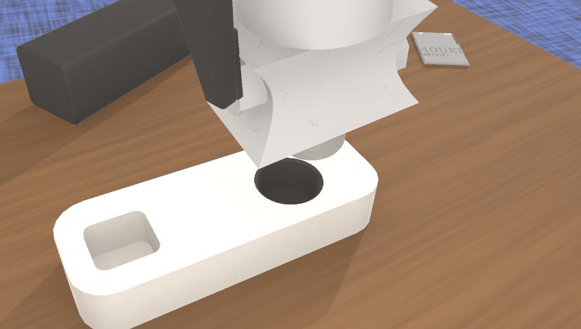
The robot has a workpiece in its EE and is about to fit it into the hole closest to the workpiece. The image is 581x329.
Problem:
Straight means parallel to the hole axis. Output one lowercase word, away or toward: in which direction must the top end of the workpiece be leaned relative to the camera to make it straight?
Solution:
away
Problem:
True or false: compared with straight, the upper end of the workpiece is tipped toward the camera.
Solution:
True
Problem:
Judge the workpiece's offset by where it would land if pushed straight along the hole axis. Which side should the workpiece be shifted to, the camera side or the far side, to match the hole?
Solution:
The far side, 4.5 mm.
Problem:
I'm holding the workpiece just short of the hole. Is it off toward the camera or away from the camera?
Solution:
It's off toward the camera.
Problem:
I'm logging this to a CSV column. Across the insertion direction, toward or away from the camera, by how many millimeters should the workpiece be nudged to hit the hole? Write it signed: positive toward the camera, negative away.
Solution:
-4.5
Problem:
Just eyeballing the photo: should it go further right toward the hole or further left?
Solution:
It should go further left.
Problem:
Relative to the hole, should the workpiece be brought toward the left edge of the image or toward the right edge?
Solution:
It should be brought toward the left edge.
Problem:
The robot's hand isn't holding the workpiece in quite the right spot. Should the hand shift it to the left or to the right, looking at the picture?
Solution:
It should shift it to the left.
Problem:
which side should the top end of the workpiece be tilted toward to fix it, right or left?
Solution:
right
